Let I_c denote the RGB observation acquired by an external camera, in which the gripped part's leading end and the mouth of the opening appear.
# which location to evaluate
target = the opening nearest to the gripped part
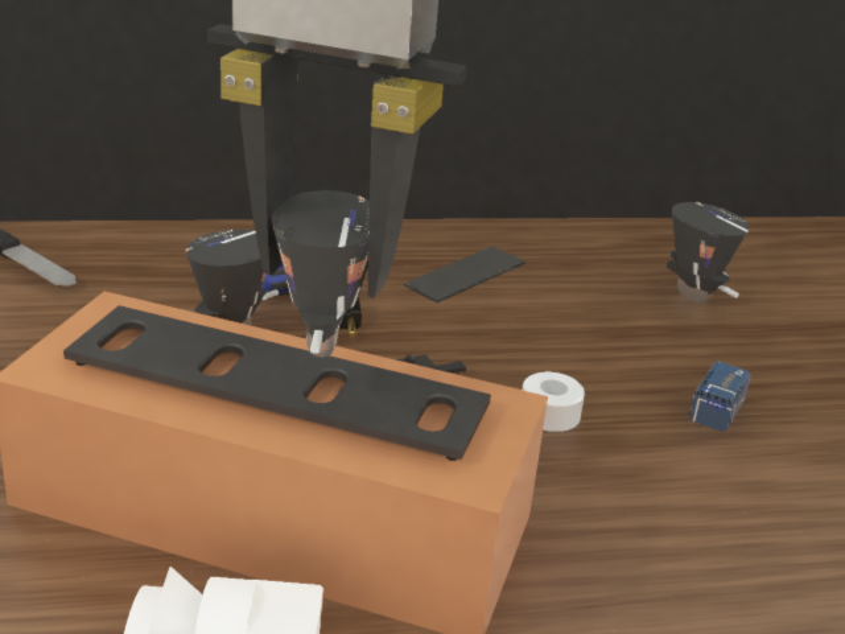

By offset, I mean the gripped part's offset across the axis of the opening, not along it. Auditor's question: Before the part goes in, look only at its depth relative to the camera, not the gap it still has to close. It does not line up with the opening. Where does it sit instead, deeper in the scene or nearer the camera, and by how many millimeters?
Nearer the camera, 7 mm

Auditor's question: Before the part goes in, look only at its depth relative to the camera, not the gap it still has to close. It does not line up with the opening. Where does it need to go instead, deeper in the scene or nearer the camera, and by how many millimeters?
Deeper in the scene, 7 mm

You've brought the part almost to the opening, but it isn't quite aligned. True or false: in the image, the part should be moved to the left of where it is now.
False

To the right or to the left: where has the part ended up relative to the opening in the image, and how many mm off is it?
To the left, 3 mm

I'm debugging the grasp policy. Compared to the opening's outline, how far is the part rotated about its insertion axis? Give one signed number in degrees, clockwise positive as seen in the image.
-16°

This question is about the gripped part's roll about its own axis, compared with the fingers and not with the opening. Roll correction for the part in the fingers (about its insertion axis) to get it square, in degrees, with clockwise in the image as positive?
16°

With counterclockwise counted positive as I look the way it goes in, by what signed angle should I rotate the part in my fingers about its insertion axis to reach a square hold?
-16°
